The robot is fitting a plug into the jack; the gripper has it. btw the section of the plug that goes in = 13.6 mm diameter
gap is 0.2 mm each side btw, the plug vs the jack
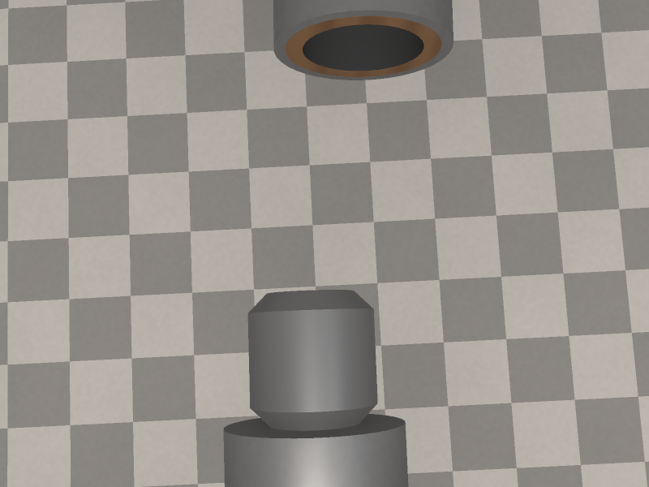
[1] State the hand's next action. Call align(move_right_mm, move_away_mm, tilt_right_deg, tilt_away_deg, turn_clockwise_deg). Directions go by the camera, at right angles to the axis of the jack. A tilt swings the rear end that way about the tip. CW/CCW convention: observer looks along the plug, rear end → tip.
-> align(6.3, 2.5, -1, 0, 0)
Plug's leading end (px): x=310, y=292
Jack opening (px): x=362, y=49
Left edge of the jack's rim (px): x=302, y=50
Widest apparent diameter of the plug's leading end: 87 px
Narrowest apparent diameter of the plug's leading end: 4 px
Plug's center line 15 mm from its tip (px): x=315, y=433
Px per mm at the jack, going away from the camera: 3.3
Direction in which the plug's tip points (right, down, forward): [-0.04, -0.99, 0.11]
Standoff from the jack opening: 28.3 mm
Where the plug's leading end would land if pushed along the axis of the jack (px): x=307, y=42
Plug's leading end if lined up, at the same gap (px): x=367, y=292
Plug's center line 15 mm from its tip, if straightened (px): x=311, y=433
